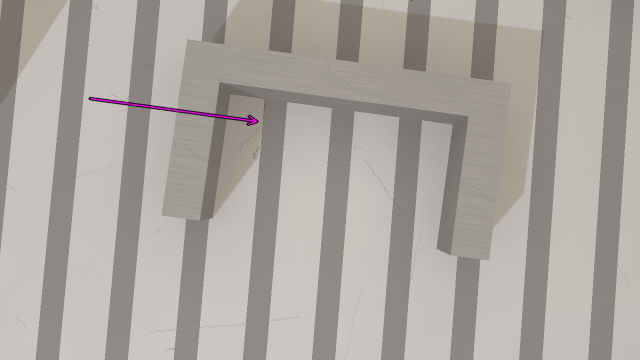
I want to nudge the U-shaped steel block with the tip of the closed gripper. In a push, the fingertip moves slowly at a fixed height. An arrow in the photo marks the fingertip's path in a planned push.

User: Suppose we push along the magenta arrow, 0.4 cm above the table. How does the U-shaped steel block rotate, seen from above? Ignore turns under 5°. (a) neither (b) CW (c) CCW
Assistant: a
